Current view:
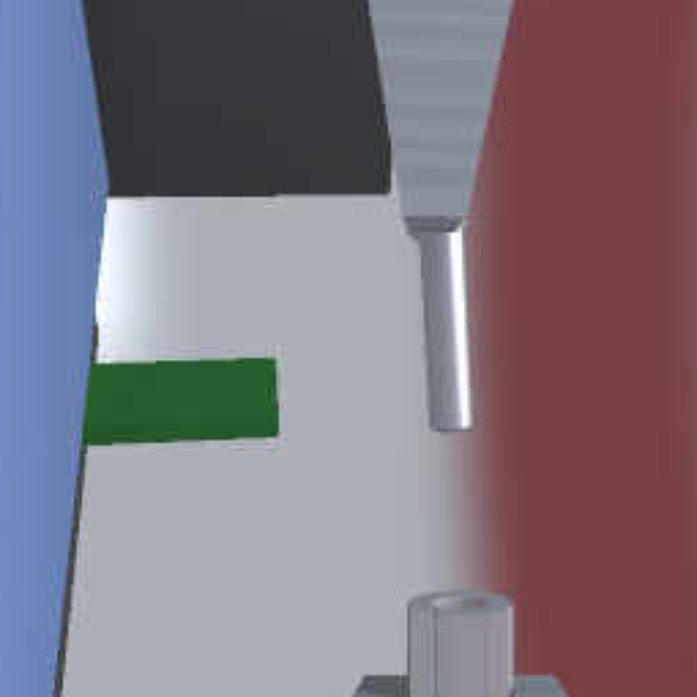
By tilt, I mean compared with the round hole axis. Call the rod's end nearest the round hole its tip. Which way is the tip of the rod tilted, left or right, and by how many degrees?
Right, 3 degrees

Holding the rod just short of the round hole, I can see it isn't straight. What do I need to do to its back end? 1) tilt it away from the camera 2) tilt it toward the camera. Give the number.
1

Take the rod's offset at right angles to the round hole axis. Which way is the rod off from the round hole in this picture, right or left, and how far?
Left, 1 mm

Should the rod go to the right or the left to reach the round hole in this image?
The right
